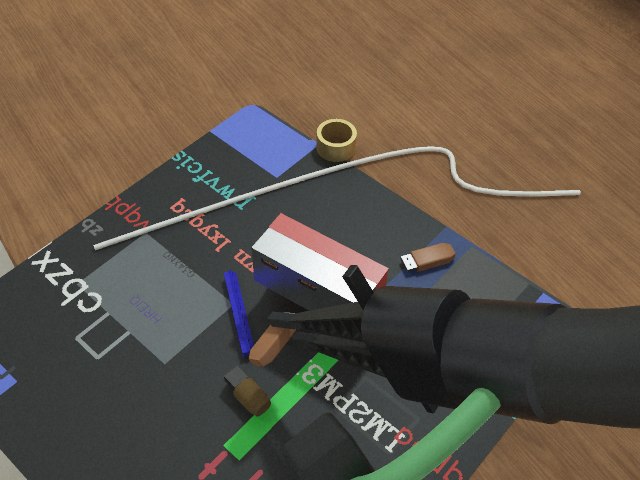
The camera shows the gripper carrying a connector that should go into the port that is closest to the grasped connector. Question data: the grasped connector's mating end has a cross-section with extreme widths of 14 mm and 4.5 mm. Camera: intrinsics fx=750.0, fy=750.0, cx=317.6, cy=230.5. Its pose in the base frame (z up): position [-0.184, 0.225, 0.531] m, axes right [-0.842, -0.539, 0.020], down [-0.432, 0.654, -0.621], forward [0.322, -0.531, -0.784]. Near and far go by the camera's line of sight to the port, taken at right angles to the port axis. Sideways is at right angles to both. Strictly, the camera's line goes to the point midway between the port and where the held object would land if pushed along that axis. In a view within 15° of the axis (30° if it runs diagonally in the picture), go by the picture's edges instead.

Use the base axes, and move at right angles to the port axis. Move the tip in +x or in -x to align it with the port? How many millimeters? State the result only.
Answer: +x, 5.5 mm

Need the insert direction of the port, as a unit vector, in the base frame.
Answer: [0.00, -1.00, 0.00]

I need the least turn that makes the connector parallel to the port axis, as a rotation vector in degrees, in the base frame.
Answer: [0, 0, 0]

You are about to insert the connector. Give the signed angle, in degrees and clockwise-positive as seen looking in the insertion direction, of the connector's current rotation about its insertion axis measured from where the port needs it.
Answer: -35°

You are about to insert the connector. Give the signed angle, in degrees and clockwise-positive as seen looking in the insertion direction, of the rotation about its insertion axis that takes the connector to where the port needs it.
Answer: +35°

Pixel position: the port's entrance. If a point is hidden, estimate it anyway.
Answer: [307, 285]

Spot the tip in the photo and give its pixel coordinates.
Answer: [293, 314]

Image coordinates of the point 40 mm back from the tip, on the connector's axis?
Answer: [258, 358]

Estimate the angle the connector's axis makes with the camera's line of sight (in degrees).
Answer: 64 degrees

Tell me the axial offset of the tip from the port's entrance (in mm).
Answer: 26.2 mm

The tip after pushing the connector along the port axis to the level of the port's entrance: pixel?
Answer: [313, 288]
